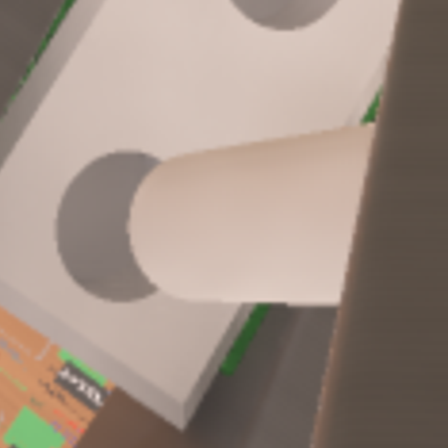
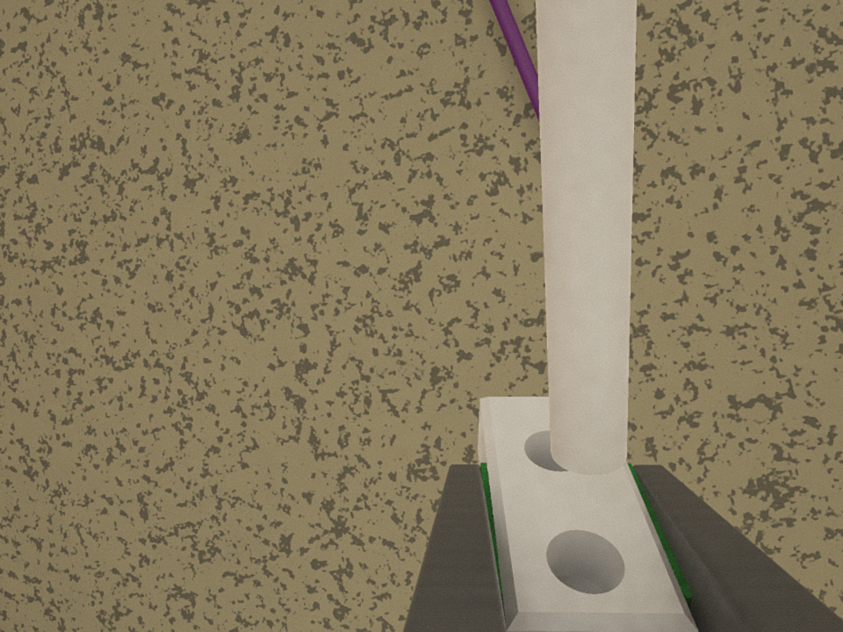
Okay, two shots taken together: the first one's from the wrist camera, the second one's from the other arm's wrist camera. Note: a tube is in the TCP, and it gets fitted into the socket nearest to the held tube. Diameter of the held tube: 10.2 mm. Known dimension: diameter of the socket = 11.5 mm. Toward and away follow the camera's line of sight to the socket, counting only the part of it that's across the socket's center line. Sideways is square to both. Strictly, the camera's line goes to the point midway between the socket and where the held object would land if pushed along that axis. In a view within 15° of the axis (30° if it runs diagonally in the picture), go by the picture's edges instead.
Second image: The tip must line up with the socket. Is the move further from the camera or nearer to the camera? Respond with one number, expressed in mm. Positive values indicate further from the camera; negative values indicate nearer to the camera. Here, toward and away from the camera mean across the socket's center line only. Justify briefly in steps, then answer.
The second image: tip at x=588, y=452, socket at x=585, y=560
The first image: tip at x=195, y=225, socket at x=125, y=226
Let g be the gap along the axis, d the offset away from the second image's camera, and s the offset to the right in the second image
s ≈ -2.0 mm
In the second image it looks 13.8 mm out along the axis: 0.66 g + 0.75 d + 0.01 s = 13.8
In the first image it looks -2.4 mm across the axis (down is positive): -0.91 d + 0.42 s = -2.4
Solving: g = 19.0 mm, d = 1.7 mm
Answer: -1.7
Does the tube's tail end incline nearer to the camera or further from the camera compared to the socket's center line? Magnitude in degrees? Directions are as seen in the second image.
5° further
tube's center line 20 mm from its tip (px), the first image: x=277, y=220
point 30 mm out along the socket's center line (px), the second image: x=612, y=398
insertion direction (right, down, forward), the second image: [0.01, 0.88, 0.47]
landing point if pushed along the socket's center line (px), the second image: x=573, y=547
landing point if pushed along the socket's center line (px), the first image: x=127, y=191
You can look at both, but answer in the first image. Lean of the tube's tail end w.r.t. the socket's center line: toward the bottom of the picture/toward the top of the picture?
up
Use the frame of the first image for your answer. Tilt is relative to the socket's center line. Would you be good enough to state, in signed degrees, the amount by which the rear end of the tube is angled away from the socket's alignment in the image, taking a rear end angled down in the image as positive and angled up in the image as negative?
-8°
